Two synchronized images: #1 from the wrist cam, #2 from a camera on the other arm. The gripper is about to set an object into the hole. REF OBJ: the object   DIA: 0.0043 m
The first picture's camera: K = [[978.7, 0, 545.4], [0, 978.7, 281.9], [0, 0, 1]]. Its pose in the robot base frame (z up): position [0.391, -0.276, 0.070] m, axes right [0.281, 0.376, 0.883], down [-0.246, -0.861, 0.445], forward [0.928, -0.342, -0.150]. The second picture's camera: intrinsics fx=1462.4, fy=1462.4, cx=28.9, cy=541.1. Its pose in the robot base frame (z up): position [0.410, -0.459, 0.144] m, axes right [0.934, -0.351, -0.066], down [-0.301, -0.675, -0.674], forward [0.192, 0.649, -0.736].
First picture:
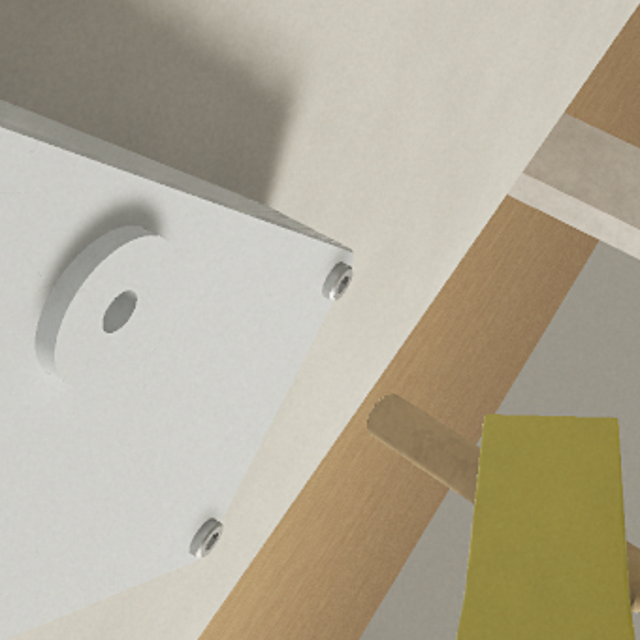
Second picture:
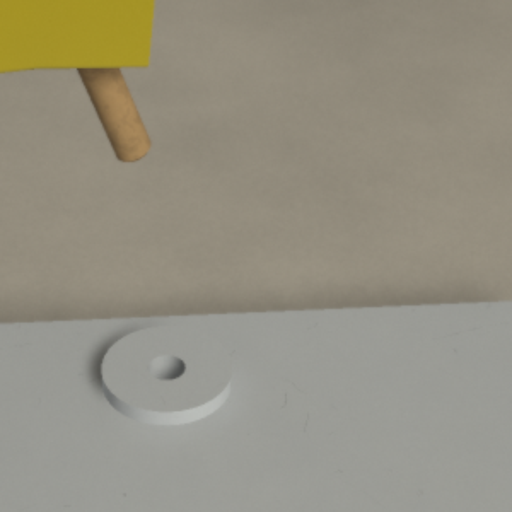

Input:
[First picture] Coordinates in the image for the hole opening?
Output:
(119, 311)

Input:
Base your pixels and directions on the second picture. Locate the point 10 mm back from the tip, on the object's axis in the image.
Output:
(103, 81)

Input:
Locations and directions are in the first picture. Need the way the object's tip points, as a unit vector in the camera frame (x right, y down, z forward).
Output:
[-0.78, -0.40, 0.48]

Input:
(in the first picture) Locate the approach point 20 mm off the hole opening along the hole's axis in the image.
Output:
(289, 404)

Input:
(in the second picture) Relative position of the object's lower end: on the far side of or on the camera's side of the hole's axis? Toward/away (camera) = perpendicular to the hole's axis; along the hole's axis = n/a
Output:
far side

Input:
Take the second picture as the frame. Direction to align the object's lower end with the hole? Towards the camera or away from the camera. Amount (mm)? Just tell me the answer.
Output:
4.0 mm towards

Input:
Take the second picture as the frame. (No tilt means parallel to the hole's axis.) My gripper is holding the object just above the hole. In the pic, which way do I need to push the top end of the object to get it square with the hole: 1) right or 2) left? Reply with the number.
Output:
1

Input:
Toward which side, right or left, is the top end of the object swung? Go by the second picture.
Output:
left

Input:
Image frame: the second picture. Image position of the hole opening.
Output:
(166, 367)

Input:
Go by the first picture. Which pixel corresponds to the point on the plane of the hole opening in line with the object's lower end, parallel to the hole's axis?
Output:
(119, 271)

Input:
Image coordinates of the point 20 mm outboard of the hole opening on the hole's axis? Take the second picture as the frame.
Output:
(167, 239)

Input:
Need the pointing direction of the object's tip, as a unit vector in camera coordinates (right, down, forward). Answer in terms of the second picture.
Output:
[0.40, 0.61, 0.68]

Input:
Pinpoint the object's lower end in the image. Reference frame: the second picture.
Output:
(135, 153)

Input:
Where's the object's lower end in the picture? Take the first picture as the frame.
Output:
(380, 412)

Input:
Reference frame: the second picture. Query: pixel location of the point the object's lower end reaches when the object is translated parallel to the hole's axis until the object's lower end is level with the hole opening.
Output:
(138, 347)

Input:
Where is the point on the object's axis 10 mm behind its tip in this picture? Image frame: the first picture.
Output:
(461, 465)

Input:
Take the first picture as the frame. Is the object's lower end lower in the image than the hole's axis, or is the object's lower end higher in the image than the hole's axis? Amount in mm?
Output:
3.4 mm higher
